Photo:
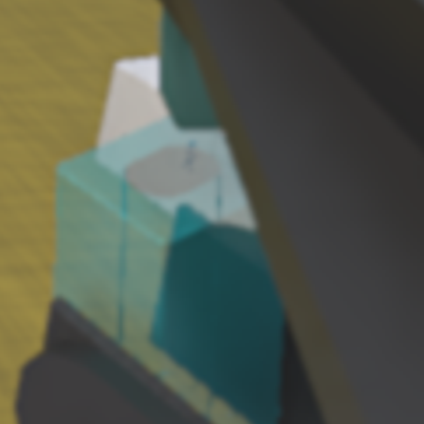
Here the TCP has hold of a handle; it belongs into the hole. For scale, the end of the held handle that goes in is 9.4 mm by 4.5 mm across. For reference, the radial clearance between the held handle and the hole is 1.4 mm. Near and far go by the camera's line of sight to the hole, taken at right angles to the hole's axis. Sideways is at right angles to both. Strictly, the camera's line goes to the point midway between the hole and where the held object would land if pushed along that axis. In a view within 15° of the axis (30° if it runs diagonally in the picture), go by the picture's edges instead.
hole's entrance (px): x=172, y=170
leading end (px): x=199, y=125
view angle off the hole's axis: 57°
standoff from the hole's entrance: 7.2 mm
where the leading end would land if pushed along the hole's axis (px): x=196, y=183

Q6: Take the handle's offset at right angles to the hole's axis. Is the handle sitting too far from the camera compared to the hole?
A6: No

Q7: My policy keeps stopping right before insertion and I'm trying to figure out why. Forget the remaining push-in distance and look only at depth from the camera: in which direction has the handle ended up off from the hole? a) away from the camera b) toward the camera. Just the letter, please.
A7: b

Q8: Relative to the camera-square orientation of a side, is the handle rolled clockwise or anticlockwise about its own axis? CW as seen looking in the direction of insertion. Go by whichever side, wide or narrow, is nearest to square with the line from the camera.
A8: anticlockwise

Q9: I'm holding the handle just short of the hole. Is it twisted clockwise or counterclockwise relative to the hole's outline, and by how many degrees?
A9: Clockwise, 30 degrees.
